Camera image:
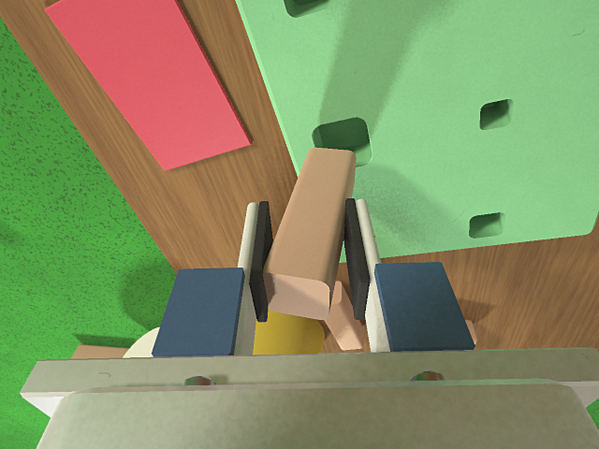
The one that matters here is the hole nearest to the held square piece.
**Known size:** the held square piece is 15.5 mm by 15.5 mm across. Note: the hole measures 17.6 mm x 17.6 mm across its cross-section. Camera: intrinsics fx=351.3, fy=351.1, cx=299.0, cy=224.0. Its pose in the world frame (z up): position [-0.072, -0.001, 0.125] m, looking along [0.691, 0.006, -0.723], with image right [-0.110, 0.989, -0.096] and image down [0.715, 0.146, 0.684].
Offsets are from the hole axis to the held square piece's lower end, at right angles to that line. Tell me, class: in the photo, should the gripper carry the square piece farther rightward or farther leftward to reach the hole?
It should carry it farther rightward.

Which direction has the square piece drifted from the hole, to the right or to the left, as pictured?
It has drifted to the left.

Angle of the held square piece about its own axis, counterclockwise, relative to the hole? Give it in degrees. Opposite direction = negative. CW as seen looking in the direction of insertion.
-14

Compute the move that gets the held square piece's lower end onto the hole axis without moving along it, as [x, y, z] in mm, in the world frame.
[-4.6, 2.8, 0.0]

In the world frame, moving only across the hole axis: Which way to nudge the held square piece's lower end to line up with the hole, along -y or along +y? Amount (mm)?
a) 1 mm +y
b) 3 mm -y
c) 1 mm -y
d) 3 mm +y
d

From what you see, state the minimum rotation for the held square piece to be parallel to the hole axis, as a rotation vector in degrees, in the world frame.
[-7, -2, 0]

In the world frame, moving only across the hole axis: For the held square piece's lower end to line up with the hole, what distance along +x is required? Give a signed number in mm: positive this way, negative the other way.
-5

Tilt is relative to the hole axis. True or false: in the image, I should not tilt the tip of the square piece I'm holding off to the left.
False

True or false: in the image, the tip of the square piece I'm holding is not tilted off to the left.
True

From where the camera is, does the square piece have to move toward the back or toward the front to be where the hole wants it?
front

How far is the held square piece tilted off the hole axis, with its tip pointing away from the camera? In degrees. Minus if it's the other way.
-1

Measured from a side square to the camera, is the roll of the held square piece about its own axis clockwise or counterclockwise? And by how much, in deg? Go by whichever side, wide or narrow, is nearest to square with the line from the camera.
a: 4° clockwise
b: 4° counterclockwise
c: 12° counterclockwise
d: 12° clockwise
c

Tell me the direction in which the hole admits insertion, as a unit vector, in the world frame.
[0.00, 0.00, -1.00]
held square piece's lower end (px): (331, 169)
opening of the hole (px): (342, 146)
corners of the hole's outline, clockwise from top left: (310, 127), (365, 115), (373, 163), (323, 172)
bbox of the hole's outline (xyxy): [310, 115, 373, 172]
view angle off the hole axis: 31°
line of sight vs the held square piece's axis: 36°
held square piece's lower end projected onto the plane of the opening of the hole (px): (332, 156)
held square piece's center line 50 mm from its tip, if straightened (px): (324, 298)
